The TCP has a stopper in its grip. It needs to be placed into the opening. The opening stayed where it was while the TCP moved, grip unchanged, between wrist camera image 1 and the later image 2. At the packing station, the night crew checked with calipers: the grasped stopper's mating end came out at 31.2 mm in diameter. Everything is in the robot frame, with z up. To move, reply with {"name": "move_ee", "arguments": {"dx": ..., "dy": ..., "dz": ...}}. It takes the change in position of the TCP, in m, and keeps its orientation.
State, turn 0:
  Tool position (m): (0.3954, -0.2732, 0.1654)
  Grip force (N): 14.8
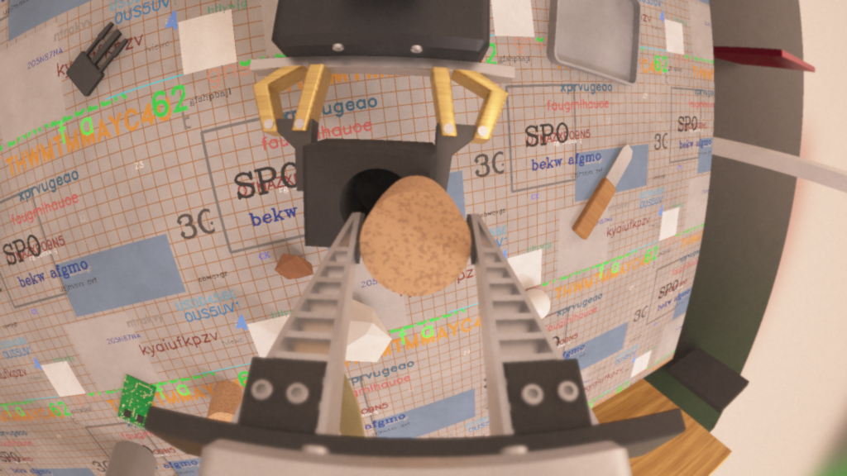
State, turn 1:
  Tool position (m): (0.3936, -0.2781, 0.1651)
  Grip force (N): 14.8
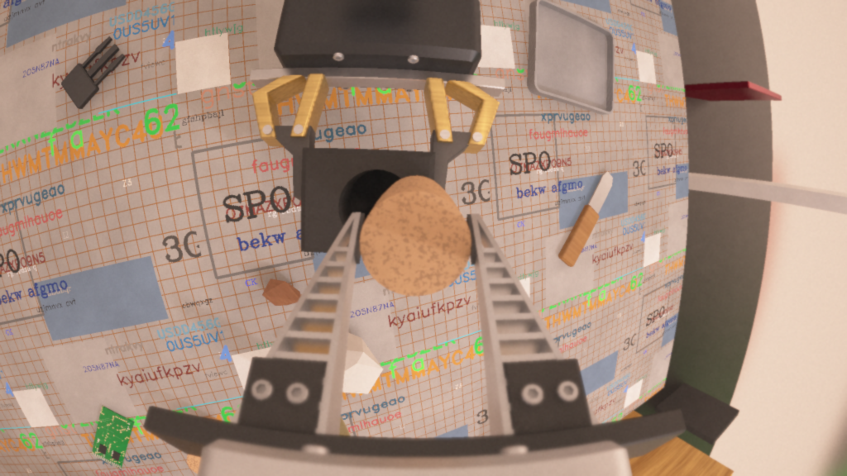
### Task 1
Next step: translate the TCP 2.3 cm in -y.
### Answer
{"name": "move_ee", "arguments": {"dx": 0.0000, "dy": -0.0230, "dz": 0.0000}}
